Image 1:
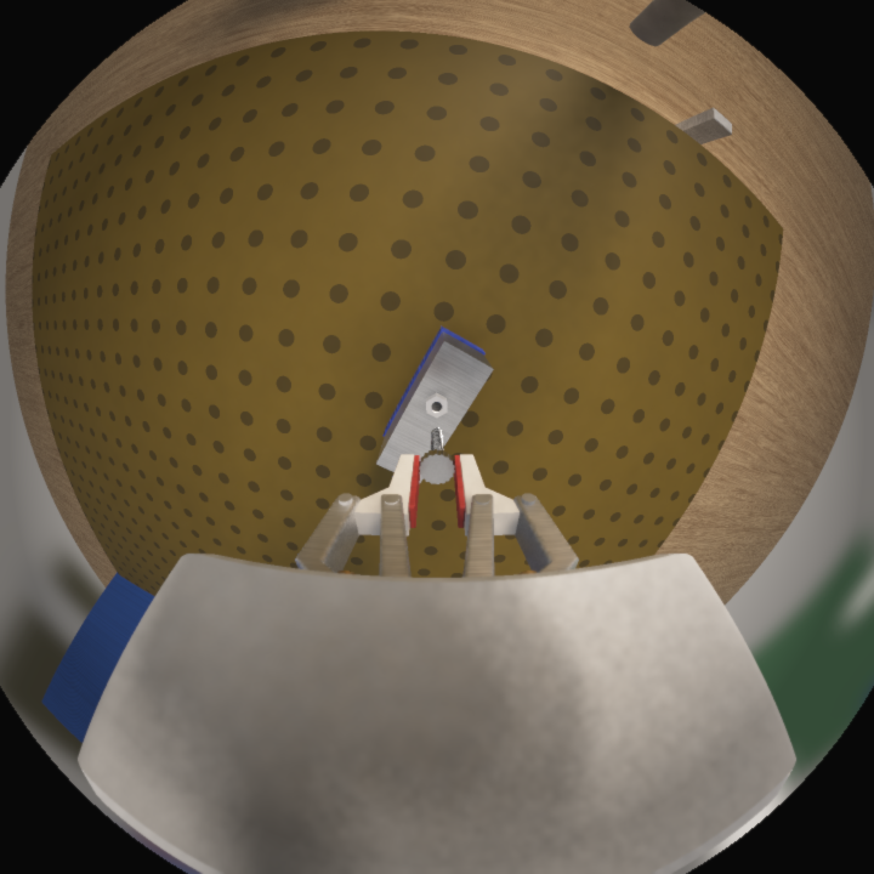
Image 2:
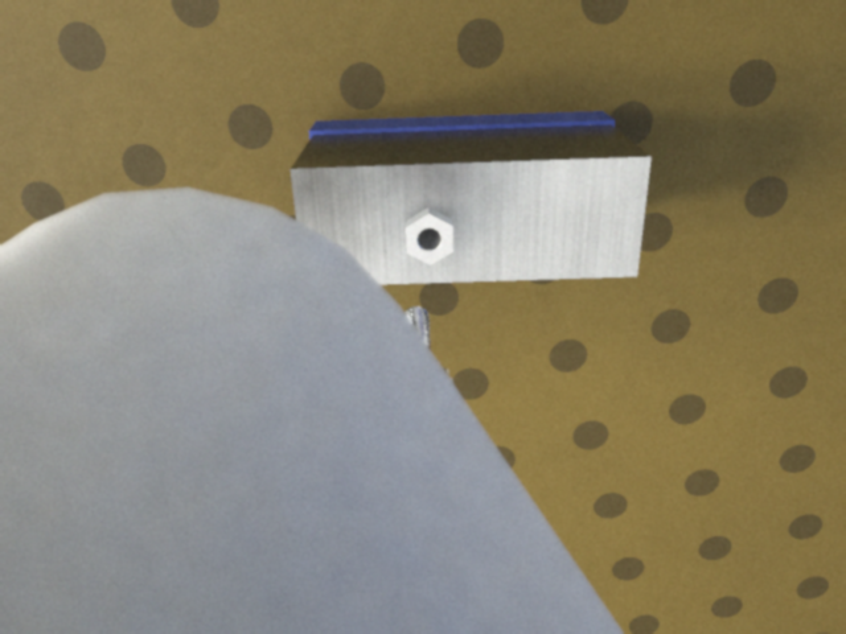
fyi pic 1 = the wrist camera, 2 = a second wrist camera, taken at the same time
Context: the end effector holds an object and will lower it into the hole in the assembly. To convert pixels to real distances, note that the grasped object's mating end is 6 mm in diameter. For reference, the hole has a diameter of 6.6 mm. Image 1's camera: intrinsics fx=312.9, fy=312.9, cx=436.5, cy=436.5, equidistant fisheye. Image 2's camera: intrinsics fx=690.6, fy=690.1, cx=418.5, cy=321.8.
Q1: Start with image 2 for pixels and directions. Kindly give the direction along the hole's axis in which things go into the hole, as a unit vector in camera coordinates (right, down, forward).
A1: [0.00, -0.45, 0.89]

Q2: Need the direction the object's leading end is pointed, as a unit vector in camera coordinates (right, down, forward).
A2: [0.00, -0.46, 0.89]

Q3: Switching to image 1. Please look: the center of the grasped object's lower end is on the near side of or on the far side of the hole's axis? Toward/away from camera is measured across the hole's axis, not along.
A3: near side

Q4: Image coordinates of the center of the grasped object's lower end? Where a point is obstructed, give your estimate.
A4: (436, 432)

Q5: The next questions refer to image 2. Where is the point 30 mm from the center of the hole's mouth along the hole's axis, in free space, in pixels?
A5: (431, 282)

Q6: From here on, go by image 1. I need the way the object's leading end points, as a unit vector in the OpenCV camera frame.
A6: [0.00, -0.46, 0.89]

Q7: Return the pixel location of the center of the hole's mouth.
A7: (436, 407)

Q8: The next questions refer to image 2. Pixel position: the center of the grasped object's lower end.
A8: (416, 317)

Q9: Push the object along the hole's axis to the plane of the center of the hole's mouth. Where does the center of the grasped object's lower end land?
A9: (417, 247)

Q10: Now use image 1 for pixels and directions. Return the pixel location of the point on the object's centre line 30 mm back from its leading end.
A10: (436, 465)

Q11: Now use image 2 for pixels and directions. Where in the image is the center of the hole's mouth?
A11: (429, 239)

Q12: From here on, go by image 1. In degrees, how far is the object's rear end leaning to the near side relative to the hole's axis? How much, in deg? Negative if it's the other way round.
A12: 0

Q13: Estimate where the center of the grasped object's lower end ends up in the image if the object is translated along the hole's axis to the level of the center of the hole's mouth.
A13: (436, 400)

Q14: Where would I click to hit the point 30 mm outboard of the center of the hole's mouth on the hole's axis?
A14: (436, 427)
